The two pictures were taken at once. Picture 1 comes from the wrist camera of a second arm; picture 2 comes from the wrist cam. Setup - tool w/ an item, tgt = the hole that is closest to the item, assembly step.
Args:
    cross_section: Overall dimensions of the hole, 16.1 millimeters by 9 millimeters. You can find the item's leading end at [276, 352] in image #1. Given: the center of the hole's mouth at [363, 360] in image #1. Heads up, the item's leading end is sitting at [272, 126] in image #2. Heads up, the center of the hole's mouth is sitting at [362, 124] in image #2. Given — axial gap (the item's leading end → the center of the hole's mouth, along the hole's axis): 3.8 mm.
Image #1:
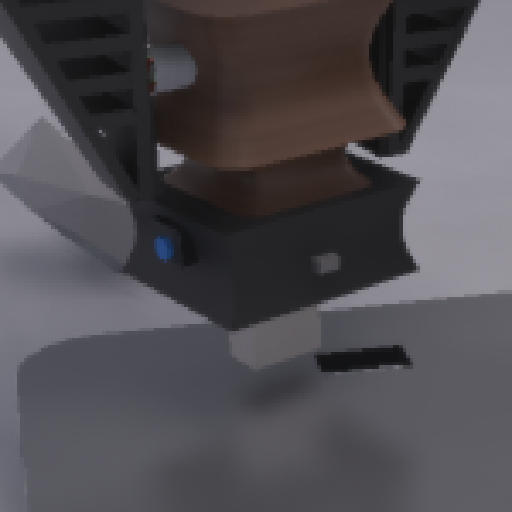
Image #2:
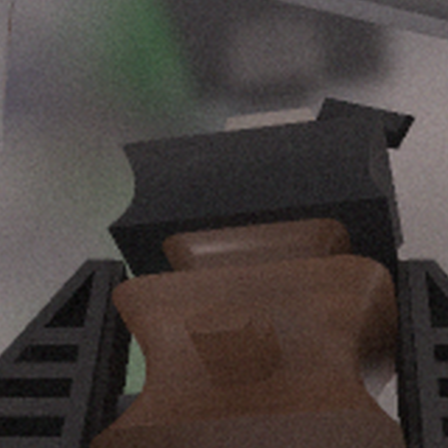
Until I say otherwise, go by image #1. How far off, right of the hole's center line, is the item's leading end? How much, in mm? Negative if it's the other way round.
-15.2
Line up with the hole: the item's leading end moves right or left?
right
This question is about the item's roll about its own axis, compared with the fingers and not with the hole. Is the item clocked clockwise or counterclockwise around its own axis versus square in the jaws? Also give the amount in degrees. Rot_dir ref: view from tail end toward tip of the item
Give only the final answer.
10° counterclockwise
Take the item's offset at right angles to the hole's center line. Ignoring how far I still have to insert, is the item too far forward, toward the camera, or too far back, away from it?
It's too far forward.
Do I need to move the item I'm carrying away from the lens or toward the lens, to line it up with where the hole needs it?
I need to move it away from the lens.
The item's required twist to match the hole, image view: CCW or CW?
CW
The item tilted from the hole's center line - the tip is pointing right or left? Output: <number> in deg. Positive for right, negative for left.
0
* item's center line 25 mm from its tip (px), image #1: [268, 213]
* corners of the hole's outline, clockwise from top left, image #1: [313, 354], [401, 344], [413, 366], [323, 376]
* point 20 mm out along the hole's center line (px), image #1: [360, 253]
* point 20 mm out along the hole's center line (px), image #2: [365, 216]
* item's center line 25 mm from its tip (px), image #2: [269, 247]
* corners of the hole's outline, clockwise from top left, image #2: [325, 96], [416, 116], [397, 150], [310, 131]
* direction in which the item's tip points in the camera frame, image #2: [0.00, -0.77, 0.63]
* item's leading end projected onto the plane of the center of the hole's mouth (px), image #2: [273, 109]
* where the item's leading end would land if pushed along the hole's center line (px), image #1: [277, 372]
